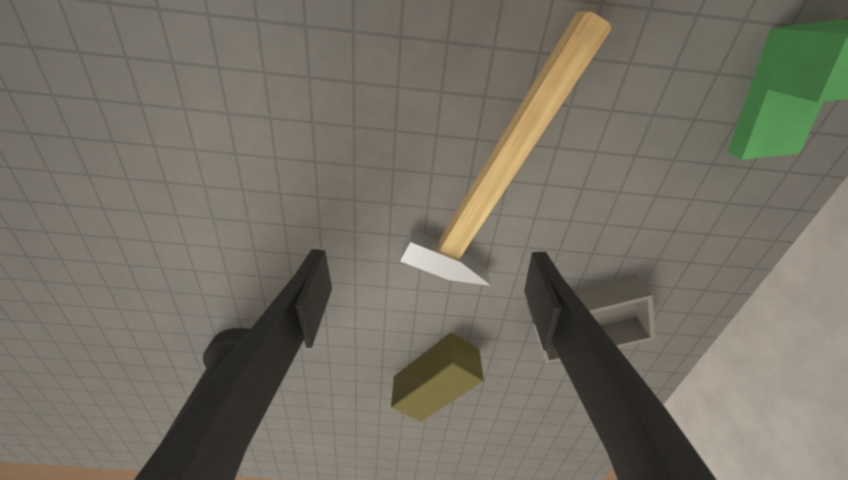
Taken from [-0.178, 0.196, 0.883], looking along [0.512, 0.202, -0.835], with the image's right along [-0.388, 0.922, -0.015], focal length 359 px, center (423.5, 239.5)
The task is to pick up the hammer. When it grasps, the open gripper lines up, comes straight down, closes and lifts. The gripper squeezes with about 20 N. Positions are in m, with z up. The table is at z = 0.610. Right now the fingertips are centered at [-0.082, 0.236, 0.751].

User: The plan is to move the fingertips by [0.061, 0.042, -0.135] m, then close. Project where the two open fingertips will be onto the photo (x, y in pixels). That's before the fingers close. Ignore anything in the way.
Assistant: [393, 240] and [497, 241]

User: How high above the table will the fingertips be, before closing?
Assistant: 0.007 m

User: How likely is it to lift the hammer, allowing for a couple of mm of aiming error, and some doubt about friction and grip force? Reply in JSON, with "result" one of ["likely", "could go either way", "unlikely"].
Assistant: {"result": "likely"}
